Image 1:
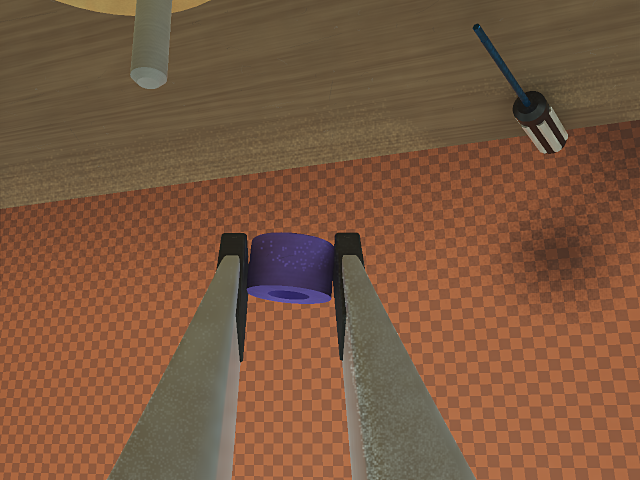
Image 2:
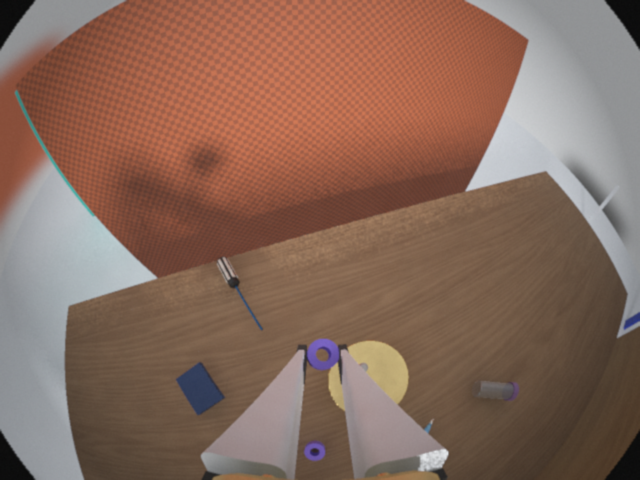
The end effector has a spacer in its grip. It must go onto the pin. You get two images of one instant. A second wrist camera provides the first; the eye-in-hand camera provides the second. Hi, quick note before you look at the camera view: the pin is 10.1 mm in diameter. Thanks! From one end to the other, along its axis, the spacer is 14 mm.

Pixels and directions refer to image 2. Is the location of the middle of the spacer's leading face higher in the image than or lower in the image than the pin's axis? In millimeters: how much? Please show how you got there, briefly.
Leading end at (321, 356), pin at (363, 367)
Gap along the axis ≈ 45.7 mm
Pushed straight on, it lands at (321, 360)
Its miss has a component of 8.0 px up in the image
Scale that way ≈ 0.99 px/mm
Offset = 8.0 / 0.99 = 8.1 mm
Answer: 8.1 mm higher

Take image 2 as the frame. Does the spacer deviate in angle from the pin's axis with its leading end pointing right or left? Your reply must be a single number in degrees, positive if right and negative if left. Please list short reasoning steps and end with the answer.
Leading end at (321, 356)
10 mm back along its center line: (322, 354)
If it were straight, that would be at (321, 354)
The difference has a component of 1.4 px right
At about 1.35 px/mm, that's 1.4 / 1.35 = 1.0 mm
Its tail end leans asin(1.0 / 10) = 6° that way, so its leading end points left
Answer: -6

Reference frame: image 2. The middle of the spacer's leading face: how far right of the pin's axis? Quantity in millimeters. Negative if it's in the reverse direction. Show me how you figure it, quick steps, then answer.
Leading end at (321, 356), pin at (363, 367)
Gap along the axis ≈ 45.7 mm
Pushed straight on, it lands at (321, 360)
Its miss has a component of 42.4 px left
Scale that way ≈ 1.03 px/mm
Offset = 42.4 / 1.03 = 41.2 mm
Answer: -41.2
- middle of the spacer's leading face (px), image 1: (293, 245)
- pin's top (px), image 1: (148, 83)
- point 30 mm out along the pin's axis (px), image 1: (140, 181)
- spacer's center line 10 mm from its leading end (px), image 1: (290, 279)
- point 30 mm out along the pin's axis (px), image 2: (369, 365)
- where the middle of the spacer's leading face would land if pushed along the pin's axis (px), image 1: (292, 99)

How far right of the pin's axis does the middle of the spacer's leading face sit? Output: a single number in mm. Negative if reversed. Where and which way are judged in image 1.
41.8

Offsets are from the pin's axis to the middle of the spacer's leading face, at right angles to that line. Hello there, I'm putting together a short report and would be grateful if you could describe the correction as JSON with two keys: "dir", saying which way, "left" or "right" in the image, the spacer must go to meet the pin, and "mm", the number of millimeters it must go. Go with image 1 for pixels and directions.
{"dir": "left", "mm": 41.8}

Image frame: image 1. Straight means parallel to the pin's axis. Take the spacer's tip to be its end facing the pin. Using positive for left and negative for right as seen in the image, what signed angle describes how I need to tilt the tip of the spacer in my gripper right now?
6°

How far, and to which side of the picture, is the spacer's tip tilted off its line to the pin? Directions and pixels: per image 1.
6° to the right
